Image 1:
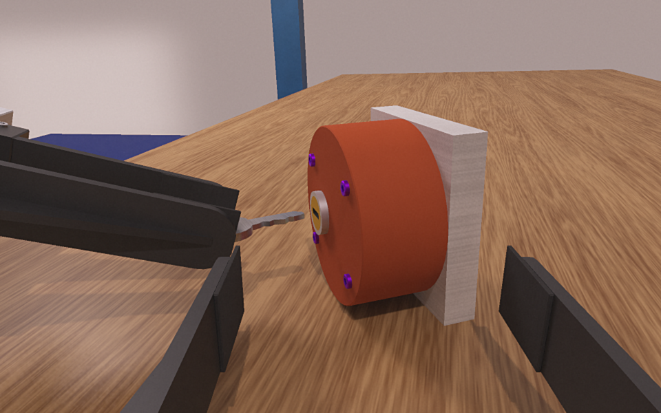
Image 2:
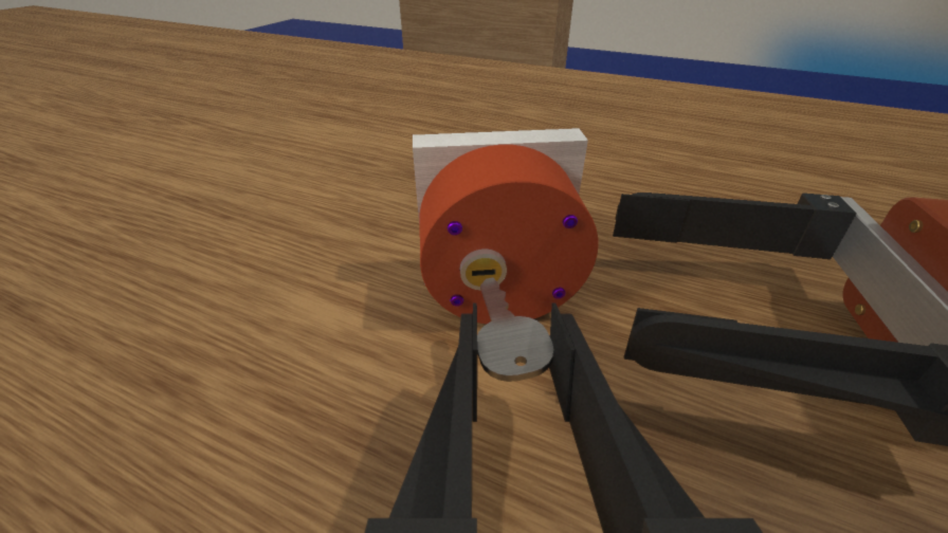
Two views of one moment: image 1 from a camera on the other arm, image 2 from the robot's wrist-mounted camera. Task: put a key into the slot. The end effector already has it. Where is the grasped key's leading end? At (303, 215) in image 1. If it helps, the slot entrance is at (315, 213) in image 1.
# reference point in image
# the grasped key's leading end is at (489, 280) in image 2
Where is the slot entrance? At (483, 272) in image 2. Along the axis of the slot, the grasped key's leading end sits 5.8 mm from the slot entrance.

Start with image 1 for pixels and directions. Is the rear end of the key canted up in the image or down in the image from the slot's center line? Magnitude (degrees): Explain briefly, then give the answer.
Tip at (303, 215)
20 mm back along its center line: (257, 223)
If it were straight, that would be at (256, 221)
The difference has a component of 2.2 px down in the image
At about 2.43 px/mm, that's 2.2 / 2.43 = 0.9 mm
Its rear end leans asin(0.9 / 20) = 3° that way, so its tip points up in the image
So: down, 3°

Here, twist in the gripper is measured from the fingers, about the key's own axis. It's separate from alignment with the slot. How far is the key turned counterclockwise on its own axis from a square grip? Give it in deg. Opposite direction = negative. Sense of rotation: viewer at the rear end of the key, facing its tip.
4

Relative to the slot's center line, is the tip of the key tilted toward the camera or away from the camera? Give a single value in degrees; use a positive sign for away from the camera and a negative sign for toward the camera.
5

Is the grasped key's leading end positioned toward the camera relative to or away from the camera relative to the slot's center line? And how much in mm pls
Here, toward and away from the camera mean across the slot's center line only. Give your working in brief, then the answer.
Image 1: tip at (303, 215), slot at (315, 213)
Image 2: tip at (489, 280), slot at (483, 272)
Let g be the gap along the axis, d the offset away from image 1's camera, and s the offset downward in image 1
s ≈ 0.0 mm
In image 1 it looks 5.2 mm out along the axis: 0.97 g + 0.24 d = 5.2
In image 2 it looks 1.8 mm across the axis (right is positive): -0.98 d + 0.2 s = 1.8
Solving: g = 5.8 mm, d = -1.8 mm
So: toward, 1.8 mm
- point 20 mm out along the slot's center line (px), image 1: (269, 219)
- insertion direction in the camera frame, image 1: [0.95, -0.13, 0.27]
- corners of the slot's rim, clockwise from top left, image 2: (471, 270), (495, 269), (495, 274), (472, 276)
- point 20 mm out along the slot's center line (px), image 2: (490, 306)
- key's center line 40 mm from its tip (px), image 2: (518, 357)
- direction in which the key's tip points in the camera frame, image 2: [-0.21, -0.61, 0.76]
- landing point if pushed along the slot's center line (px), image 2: (487, 271)
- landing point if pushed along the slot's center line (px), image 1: (316, 213)

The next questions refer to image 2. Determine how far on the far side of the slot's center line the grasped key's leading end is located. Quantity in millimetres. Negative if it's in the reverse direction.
-0.3
